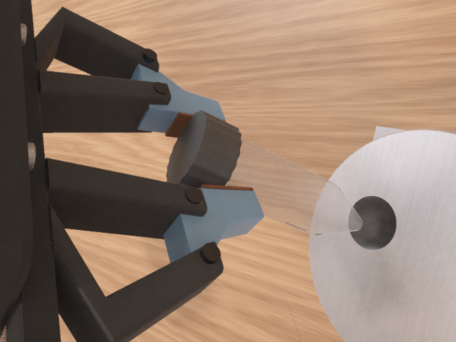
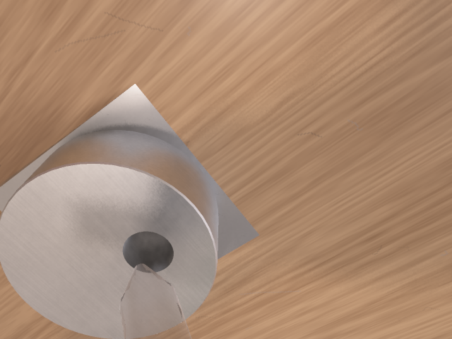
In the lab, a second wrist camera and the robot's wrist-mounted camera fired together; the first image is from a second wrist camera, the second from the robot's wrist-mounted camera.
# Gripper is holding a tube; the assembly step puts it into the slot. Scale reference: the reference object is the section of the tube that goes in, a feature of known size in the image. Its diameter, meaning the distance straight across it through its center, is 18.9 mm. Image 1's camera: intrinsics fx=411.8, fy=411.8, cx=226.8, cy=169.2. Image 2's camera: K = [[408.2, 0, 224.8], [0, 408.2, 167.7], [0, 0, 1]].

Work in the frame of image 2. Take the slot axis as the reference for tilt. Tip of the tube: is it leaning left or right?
Left.
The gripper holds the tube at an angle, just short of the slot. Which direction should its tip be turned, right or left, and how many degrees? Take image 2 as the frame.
Right, 19 degrees
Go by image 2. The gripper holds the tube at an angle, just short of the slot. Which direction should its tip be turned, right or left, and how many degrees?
Right, 19 degrees
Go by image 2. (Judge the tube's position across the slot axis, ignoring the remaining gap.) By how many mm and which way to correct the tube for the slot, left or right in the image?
1 mm right
